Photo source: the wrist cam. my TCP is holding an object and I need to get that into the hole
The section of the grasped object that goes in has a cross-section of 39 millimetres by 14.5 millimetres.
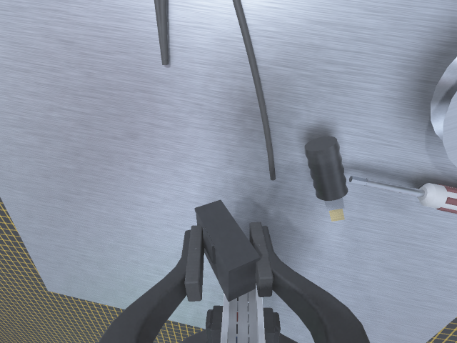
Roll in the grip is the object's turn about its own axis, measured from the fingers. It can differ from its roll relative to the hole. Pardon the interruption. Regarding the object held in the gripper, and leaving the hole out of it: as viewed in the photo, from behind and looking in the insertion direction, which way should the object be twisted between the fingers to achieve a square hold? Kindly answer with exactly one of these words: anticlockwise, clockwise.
clockwise

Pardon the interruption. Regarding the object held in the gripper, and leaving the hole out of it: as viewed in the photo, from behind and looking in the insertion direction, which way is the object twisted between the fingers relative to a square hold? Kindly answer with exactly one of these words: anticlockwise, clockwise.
anticlockwise

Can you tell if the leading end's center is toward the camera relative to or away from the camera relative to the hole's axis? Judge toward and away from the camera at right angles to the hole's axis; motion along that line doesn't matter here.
Away

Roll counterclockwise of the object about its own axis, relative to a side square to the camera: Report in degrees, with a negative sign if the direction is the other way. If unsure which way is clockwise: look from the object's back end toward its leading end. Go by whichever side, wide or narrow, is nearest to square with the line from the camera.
25

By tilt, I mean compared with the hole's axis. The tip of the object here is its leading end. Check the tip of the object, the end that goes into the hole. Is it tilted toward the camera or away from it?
Away from it

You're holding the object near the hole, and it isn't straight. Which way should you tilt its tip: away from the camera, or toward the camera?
toward

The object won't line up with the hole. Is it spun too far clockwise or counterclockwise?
It's spun 29° too far counterclockwise.
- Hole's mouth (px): (243, 306)
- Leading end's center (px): (224, 263)
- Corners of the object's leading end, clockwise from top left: (198, 241), (221, 233), (255, 289), (228, 302)
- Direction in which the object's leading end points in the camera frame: [0.00, 0.81, 0.58]
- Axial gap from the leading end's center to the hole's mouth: 21.9 mm
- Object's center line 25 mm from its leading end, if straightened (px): (223, 229)
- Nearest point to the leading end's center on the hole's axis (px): (243, 281)
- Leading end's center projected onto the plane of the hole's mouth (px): (225, 287)
